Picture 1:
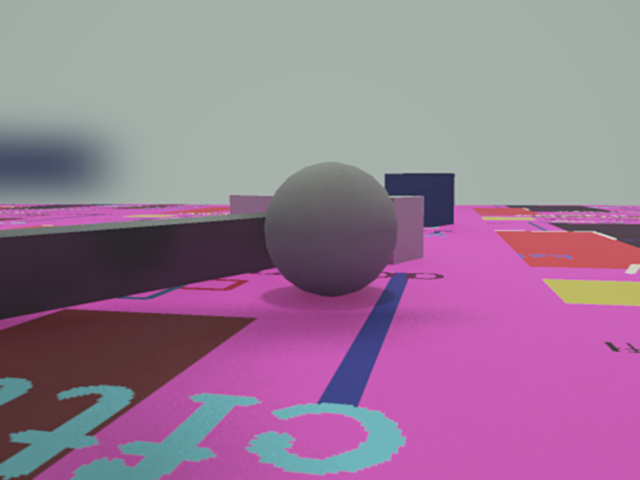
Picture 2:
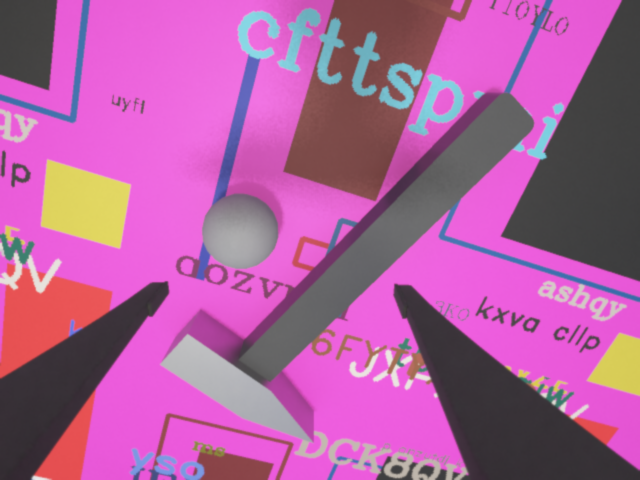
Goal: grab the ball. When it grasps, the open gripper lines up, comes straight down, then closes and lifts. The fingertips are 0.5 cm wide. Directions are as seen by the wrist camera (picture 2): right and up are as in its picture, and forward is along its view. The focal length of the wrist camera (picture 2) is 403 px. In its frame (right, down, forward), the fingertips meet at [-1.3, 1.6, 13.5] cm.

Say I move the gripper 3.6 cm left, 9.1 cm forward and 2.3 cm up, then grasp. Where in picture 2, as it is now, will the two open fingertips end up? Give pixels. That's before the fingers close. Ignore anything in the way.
[166, 225] and [300, 227]

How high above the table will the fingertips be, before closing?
2.4 cm

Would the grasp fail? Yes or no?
No

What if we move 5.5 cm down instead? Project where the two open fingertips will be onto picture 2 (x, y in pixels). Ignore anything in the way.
[169, 451] and [393, 452]

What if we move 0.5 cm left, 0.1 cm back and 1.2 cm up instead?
[152, 251] and [379, 254]

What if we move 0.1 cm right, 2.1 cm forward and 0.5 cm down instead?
[191, 293] and [385, 295]

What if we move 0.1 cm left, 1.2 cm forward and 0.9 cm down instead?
[178, 308] and [383, 310]

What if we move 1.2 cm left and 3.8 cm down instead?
[133, 401] and [358, 402]

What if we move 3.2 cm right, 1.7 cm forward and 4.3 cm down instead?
[270, 397] and [468, 398]

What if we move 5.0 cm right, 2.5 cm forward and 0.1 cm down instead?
[318, 282] and [506, 284]

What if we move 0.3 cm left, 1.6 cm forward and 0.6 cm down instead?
[178, 297] and [378, 299]
